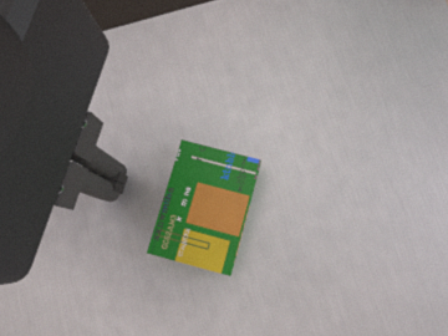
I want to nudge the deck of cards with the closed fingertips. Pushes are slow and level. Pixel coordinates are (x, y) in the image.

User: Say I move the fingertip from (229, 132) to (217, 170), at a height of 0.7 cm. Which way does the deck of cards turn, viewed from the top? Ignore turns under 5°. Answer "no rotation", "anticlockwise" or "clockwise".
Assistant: no rotation
